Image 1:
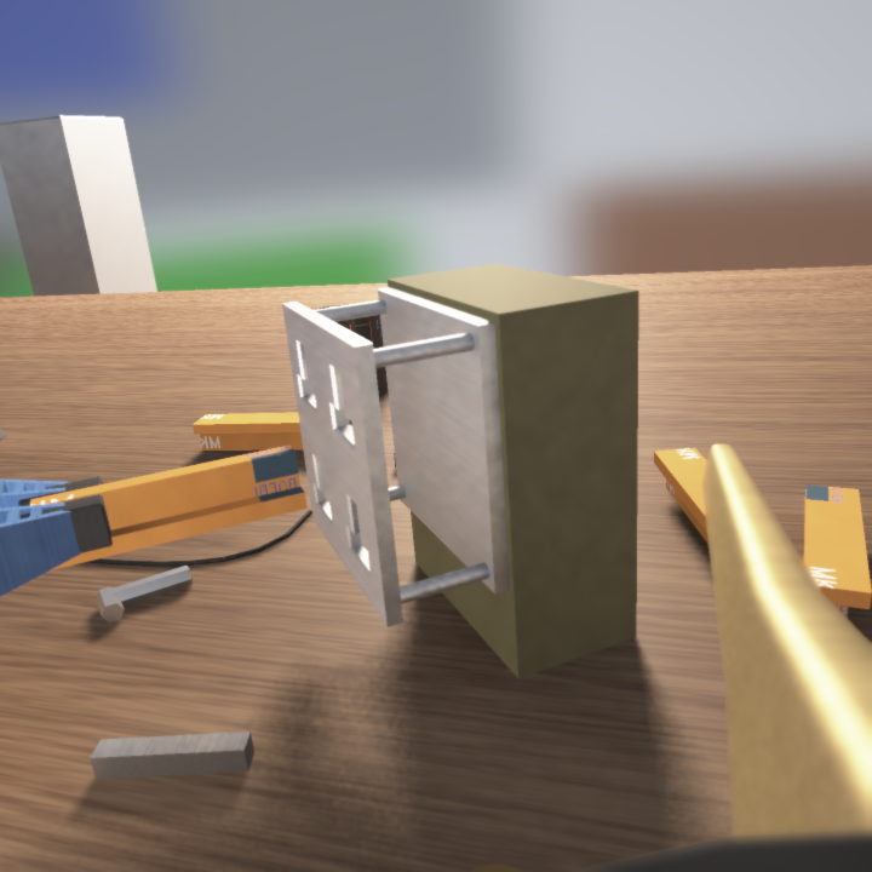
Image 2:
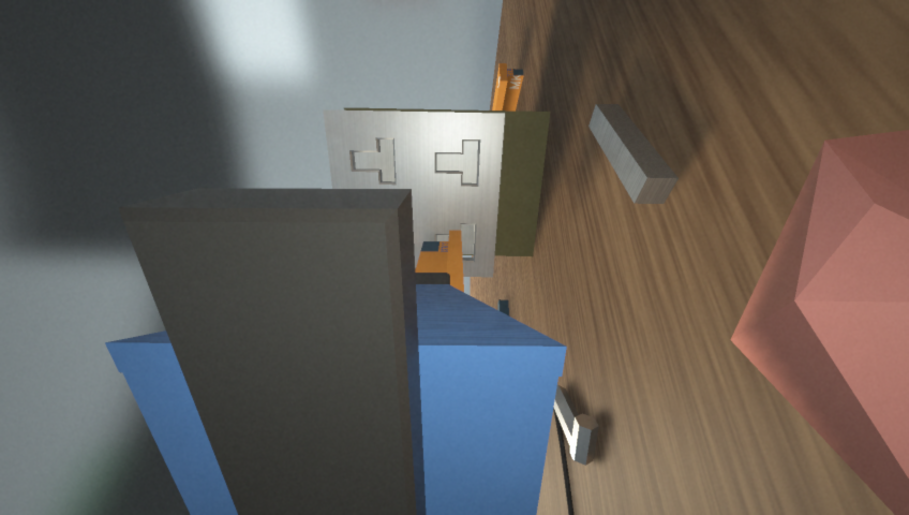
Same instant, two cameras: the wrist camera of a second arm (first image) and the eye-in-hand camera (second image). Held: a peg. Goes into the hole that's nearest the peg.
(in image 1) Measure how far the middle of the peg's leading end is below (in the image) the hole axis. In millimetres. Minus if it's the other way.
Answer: -6
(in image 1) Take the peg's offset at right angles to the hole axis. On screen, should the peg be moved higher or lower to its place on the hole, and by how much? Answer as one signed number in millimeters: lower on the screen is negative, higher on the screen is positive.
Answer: -6 mm
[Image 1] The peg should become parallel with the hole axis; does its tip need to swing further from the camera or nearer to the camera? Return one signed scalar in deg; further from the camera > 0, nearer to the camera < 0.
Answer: 0
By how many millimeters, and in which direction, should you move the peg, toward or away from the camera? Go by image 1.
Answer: 2 mm away from the camera
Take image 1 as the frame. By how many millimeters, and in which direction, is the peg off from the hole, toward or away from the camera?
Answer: 2 mm toward the camera
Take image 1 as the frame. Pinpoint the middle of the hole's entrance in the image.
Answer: (320, 486)
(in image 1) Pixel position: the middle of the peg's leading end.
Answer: (296, 473)
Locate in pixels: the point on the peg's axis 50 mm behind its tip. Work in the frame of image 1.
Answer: (143, 507)
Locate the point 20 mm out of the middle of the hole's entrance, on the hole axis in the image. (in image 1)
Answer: (262, 499)
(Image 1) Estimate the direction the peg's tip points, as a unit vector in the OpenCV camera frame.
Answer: [0.92, -0.20, 0.35]
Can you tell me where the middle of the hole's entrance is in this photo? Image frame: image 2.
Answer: (455, 243)
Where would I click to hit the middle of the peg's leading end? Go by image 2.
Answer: (442, 248)
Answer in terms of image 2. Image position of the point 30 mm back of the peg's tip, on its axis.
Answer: (439, 272)
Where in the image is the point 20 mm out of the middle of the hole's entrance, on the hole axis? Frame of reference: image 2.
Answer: (455, 257)
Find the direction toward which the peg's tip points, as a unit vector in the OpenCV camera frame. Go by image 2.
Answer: [0.01, -0.39, 0.92]
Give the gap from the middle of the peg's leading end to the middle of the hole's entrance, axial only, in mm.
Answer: 7 mm
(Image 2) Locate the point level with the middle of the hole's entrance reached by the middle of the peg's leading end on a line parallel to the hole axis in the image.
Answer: (442, 243)
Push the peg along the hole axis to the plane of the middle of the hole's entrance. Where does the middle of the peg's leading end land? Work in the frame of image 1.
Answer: (317, 469)
